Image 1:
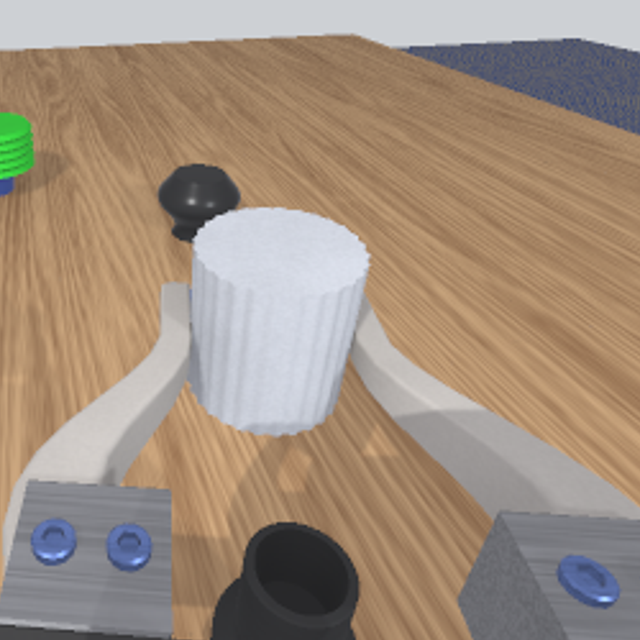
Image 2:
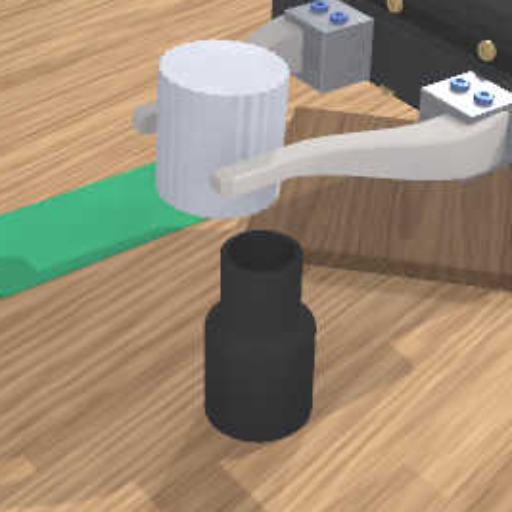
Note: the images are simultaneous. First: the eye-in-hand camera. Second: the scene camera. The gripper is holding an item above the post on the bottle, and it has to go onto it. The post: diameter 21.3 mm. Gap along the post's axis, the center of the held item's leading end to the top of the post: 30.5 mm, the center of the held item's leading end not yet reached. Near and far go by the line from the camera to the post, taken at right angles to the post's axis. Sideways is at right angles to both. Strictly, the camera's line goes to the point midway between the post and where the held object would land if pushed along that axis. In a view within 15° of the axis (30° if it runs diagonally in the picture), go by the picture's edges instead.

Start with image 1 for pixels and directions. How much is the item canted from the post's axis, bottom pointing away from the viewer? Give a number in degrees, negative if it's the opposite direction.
2.6

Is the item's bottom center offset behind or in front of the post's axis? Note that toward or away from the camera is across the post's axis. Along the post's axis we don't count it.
behind

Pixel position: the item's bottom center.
(260, 378)

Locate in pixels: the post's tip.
(300, 569)

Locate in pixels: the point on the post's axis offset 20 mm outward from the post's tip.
(317, 500)

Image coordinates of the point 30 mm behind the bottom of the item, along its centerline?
(278, 247)

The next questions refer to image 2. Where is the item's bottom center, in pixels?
(218, 185)

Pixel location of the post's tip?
(261, 251)

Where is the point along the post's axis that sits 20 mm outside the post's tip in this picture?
(263, 185)

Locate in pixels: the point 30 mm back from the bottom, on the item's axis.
(224, 67)

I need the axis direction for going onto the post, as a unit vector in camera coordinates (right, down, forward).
[-0.07, 0.85, 0.53]

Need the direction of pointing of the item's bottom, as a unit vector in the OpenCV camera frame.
[-0.11, 0.85, 0.51]

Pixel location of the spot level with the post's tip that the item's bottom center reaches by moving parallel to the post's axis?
(218, 292)

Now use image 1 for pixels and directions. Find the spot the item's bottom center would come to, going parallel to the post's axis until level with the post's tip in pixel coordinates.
(245, 484)
